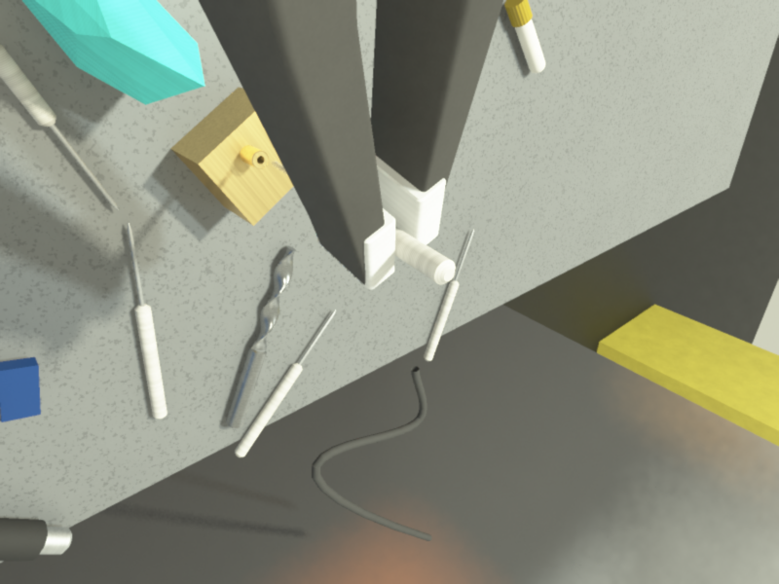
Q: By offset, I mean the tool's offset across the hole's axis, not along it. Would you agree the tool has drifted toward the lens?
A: Yes

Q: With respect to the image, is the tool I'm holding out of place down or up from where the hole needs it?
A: up

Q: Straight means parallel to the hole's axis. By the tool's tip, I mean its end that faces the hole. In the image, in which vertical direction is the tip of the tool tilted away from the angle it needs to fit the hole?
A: Up

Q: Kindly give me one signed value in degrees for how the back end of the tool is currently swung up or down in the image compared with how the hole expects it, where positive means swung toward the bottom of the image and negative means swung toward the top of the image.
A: +4°

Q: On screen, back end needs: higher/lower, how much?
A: Higher, 4°

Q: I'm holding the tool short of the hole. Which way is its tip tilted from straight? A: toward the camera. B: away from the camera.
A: B

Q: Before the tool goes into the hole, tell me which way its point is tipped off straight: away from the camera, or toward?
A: Away
